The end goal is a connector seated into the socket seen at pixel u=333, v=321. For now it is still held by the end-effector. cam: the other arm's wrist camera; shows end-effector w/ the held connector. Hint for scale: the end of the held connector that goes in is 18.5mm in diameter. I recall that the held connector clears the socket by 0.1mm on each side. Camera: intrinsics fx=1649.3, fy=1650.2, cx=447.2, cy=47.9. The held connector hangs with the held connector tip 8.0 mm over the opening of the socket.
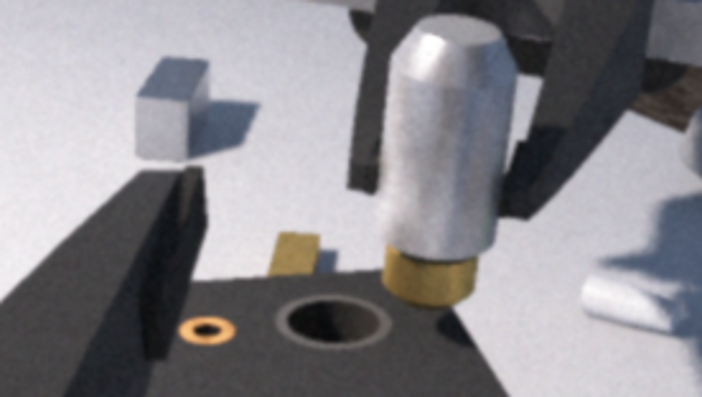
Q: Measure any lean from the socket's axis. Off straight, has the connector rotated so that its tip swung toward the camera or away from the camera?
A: Away from the camera
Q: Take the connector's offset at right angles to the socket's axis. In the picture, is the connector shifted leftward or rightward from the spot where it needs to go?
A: It's shifted rightward.
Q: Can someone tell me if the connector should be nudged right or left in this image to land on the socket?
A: It should be nudged left.
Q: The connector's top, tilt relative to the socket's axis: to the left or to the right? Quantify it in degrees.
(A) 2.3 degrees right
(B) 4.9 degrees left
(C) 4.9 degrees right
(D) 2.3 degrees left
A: A
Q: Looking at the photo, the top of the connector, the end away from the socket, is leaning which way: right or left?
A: right
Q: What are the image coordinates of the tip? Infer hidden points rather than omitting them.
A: (427, 294)
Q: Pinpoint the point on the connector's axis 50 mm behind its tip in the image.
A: (455, 58)
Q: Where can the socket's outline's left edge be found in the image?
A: (286, 318)
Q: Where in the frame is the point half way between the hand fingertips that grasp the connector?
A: (437, 191)
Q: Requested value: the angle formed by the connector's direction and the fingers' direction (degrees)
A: 90.0 degrees
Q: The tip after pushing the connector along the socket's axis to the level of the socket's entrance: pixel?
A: (424, 330)
